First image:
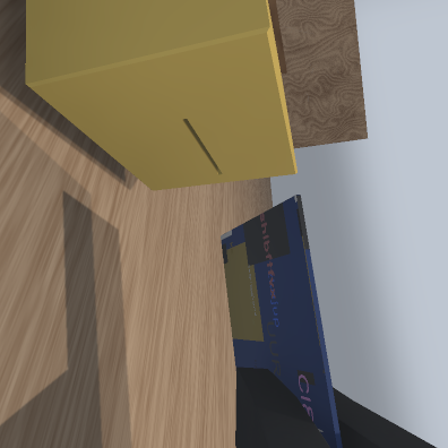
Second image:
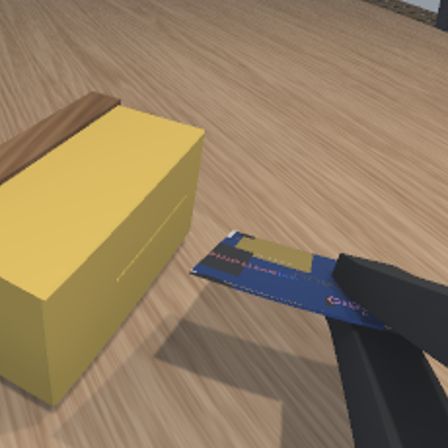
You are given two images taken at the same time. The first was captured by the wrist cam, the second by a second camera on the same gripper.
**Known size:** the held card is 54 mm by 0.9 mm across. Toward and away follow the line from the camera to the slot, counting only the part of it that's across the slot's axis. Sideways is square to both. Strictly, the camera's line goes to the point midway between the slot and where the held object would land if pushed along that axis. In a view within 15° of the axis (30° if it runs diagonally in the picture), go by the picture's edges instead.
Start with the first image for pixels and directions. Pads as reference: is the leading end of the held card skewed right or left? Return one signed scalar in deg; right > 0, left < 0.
-3
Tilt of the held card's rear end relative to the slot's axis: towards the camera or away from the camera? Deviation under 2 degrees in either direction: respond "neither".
neither
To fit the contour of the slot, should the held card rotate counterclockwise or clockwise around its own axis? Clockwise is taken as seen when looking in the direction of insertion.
counterclockwise
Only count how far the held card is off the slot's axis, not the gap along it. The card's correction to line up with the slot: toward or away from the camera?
Away
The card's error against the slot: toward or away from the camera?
Toward
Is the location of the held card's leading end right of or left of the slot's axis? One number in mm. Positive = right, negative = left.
9.9
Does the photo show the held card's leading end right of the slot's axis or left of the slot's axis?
right
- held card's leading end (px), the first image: [252, 218]
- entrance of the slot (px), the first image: [204, 150]
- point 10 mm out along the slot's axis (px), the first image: [208, 183]
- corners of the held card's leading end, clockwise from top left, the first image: [221, 234], [293, 195], [297, 195], [224, 234]
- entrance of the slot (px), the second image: [156, 232]
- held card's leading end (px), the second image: [214, 248]
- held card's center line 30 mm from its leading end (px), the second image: [311, 277]
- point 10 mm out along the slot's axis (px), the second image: [183, 242]
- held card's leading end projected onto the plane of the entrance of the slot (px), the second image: [144, 223]
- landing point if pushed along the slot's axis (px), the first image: [241, 132]
